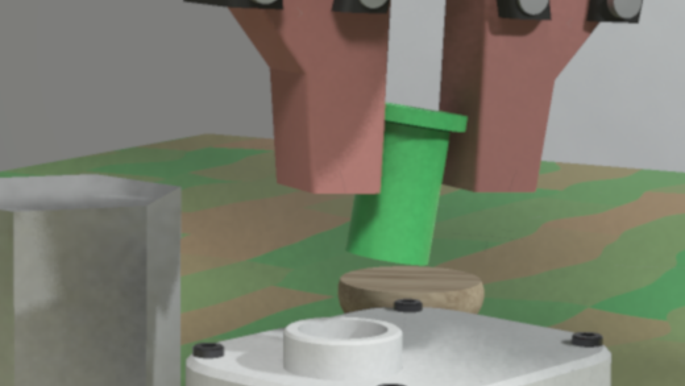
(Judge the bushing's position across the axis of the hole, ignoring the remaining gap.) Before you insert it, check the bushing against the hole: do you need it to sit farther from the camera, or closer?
Closer
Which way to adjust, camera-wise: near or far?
Near.
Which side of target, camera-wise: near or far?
Far.
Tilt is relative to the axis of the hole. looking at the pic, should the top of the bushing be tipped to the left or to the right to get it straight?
left
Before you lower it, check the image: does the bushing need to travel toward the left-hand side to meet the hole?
Yes
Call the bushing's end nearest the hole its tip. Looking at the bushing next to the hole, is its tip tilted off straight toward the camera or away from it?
Its tip is tilted off toward the camera.
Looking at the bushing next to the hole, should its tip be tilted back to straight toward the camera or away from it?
Its tip should be tilted back away from the camera.
